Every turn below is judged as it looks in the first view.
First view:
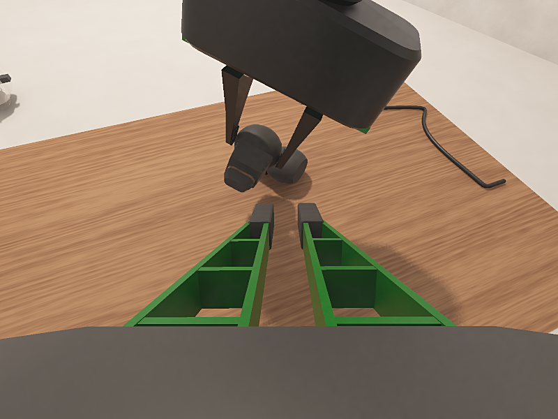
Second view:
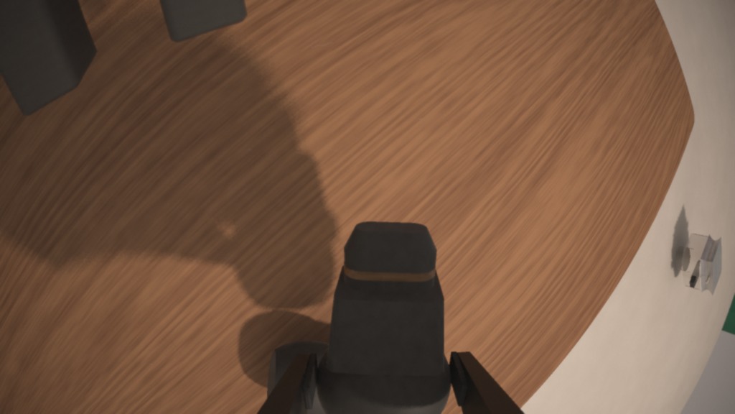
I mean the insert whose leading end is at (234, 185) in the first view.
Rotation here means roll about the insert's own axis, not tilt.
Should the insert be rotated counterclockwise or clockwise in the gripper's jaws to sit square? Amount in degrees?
counterclockwise, 3 degrees
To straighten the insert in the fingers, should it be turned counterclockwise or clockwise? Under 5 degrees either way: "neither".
neither
